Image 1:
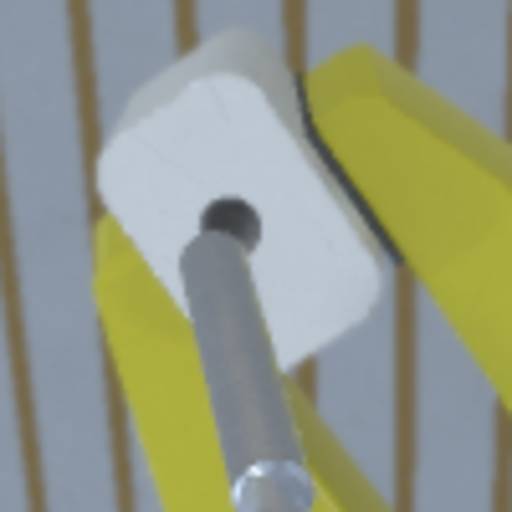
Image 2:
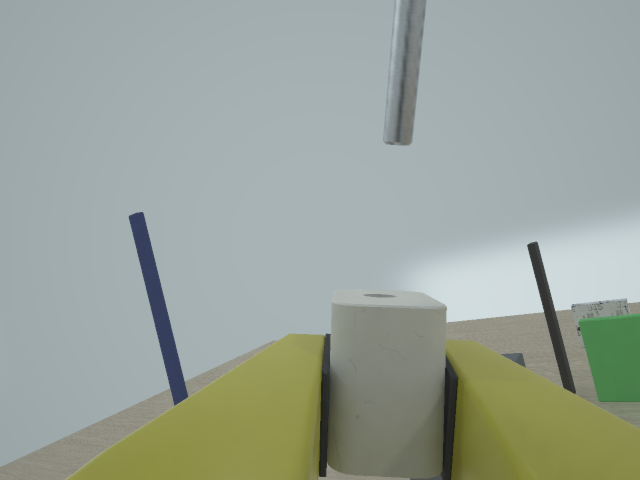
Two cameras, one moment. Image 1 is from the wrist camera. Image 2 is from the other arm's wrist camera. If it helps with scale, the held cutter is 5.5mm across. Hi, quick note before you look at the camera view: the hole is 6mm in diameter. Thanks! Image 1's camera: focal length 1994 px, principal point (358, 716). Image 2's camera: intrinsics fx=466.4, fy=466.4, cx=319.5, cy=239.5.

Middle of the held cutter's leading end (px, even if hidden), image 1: (212, 260)
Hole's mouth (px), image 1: (230, 228)
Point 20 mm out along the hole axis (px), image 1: (216, 287)
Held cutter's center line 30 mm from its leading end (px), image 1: (264, 457)
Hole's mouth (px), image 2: (379, 295)
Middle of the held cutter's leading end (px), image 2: (397, 144)
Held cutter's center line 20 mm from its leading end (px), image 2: (407, 29)
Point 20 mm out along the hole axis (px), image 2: (382, 184)
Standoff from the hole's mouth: 28.0 mm
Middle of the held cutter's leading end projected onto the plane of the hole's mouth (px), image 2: (392, 294)
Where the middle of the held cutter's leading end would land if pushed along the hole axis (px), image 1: (232, 180)
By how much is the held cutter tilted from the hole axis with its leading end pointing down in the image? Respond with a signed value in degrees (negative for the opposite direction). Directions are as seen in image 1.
-12
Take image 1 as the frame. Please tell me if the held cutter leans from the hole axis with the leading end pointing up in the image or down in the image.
Up
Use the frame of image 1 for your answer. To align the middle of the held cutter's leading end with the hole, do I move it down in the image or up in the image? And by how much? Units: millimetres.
Down, 4.4 mm
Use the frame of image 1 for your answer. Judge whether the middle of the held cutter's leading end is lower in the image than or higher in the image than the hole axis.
Higher
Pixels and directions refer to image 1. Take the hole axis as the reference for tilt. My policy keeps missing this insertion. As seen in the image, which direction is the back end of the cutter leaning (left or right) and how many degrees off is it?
Right, 10 degrees
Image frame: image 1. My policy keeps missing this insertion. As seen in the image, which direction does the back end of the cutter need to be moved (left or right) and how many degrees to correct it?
Left, 10 degrees
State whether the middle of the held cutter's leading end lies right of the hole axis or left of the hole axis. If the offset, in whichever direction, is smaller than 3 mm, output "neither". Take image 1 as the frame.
neither
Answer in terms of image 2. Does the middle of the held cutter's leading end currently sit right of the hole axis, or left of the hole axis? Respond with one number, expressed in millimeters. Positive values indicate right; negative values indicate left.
+2.4
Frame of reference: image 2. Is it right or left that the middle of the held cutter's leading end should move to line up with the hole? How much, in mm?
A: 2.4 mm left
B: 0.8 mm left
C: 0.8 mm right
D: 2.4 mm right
A
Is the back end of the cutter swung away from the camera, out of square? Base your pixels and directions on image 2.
No
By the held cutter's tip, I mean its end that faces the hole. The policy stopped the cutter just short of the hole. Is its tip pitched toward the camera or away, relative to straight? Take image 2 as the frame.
Its tip is pitched away from the camera.
